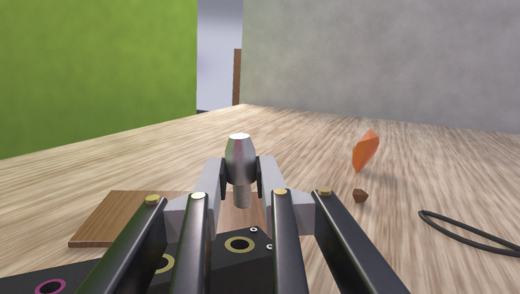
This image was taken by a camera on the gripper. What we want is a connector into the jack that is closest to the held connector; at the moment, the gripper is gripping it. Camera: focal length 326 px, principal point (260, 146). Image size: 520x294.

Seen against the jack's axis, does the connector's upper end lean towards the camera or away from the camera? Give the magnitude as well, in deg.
Towards, 3 degrees
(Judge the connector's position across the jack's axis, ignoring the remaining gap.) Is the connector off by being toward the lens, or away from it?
Away from the lens, 5.0 mm.
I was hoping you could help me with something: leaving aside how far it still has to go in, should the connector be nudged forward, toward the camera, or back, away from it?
forward
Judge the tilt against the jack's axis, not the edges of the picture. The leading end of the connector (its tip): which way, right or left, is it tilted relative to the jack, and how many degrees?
Right, 5°
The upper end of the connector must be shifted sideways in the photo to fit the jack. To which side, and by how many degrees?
Right, 5°
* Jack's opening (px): (239, 244)
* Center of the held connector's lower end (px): (242, 205)
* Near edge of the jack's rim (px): (239, 249)
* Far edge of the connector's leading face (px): (242, 202)
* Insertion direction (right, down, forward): [-0.06, 0.97, 0.25]
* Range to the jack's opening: 16.6 cm
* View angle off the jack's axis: 58 degrees
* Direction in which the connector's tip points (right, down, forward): [0.03, 0.95, 0.31]
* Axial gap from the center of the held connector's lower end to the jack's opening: 18.2 mm
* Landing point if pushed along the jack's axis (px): (241, 239)
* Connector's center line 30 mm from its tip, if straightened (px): (245, 146)
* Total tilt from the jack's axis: 6 degrees
